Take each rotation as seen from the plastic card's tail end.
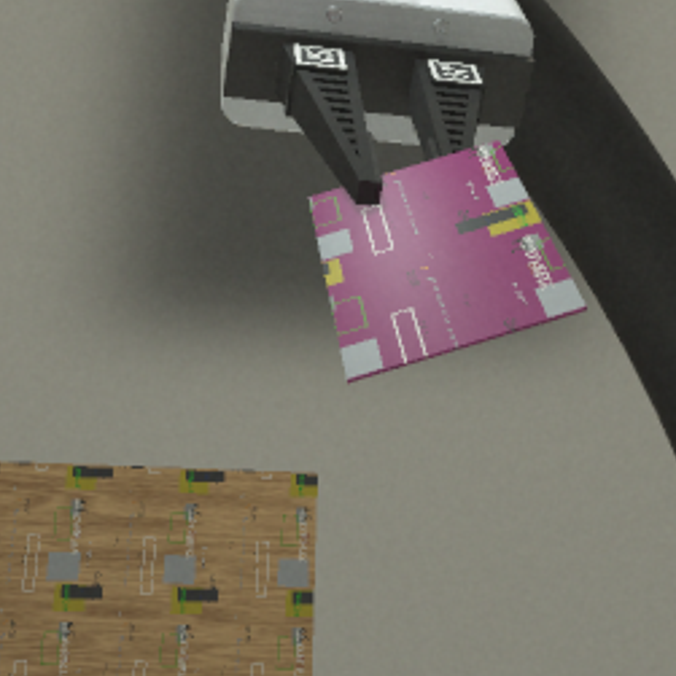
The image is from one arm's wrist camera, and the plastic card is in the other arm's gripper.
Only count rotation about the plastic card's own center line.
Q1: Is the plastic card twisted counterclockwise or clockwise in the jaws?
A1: Clockwise
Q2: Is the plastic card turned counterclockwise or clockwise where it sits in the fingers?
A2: Clockwise
